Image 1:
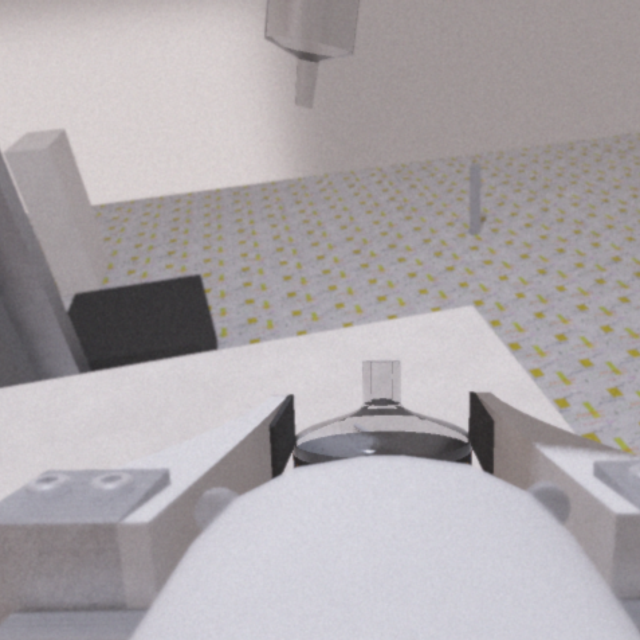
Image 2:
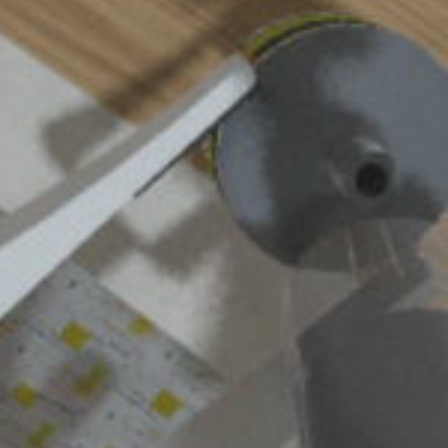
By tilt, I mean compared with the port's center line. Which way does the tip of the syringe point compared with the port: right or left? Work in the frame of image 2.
Right
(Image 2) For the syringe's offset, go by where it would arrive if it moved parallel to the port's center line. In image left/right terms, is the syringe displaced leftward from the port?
Yes
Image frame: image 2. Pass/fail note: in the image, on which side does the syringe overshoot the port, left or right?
Left
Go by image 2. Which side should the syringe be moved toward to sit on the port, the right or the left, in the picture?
right
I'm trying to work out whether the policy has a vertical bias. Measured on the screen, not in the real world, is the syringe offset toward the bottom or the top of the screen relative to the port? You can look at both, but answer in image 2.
Top
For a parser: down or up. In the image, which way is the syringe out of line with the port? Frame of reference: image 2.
up
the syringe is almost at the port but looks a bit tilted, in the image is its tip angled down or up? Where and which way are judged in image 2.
its tip is angled up.
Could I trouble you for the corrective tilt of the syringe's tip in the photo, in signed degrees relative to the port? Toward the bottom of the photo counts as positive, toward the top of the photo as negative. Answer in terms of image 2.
+17°
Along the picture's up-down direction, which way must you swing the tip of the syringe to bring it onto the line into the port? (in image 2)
Downward
